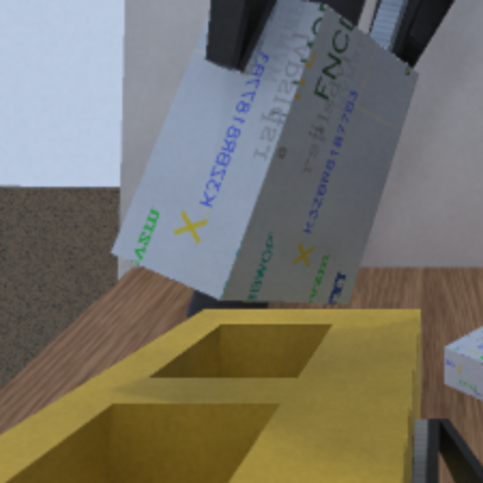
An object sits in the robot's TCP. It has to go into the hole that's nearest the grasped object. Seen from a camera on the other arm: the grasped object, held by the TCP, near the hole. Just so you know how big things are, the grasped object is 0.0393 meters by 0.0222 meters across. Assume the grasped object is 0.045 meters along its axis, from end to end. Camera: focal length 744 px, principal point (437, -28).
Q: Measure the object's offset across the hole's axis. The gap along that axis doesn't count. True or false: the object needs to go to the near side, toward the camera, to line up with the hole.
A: False
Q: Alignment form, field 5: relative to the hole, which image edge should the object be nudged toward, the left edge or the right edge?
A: Right edge
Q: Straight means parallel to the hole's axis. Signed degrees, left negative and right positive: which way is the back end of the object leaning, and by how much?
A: +17°
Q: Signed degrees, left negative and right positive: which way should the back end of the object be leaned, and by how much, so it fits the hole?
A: -17°
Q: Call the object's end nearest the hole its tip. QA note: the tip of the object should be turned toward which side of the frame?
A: Right
